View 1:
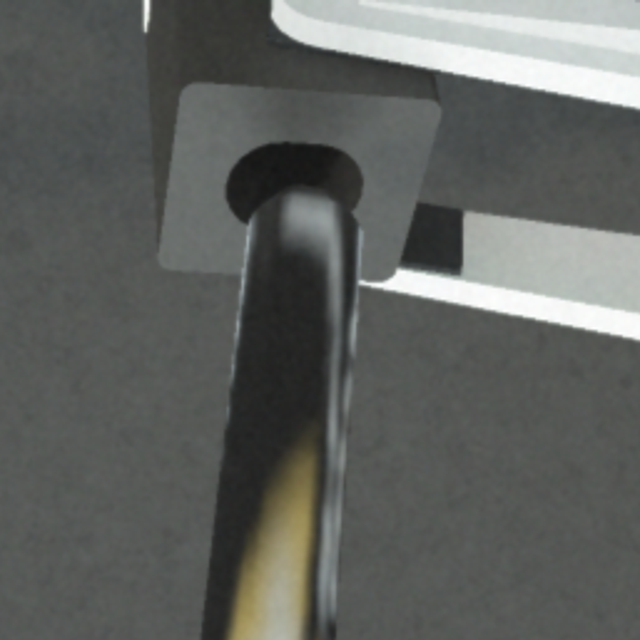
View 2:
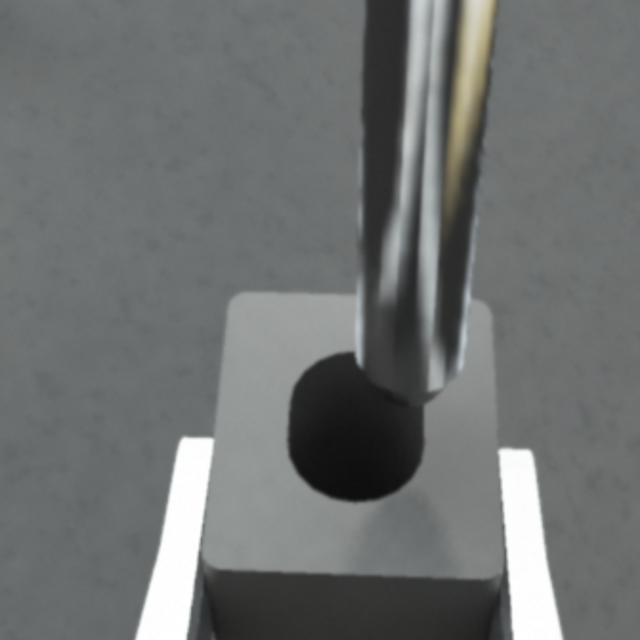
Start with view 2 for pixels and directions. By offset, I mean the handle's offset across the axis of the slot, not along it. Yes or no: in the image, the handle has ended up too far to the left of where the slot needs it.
No
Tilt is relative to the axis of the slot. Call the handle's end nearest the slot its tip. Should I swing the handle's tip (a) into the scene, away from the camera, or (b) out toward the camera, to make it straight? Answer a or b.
a
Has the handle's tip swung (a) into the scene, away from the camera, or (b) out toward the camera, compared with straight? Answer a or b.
b
